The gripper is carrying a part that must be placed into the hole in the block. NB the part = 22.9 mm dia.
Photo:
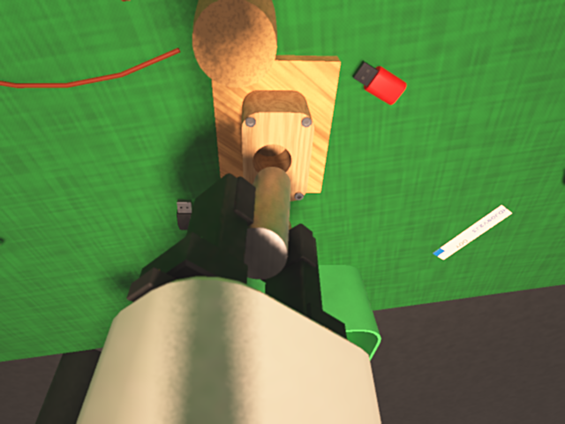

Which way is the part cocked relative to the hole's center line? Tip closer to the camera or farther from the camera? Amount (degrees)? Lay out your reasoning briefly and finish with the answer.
If it were straight, the part would be seen about 37° from end-on
It's seen about 18° from end-on
Its tail end leans 37 - 18 = 19° closer to the camera, so its tip points farther from the camera
So: 19° farther
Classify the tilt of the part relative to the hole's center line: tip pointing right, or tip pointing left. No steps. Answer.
right
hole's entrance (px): (272,161)
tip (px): (272,184)
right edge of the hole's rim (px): (291,159)
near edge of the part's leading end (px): (271,166)
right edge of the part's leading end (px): (290,183)
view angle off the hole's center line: 34°
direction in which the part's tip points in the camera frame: [0.05, -0.40, 0.92]
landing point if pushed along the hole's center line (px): (270,163)
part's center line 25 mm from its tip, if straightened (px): (275,211)
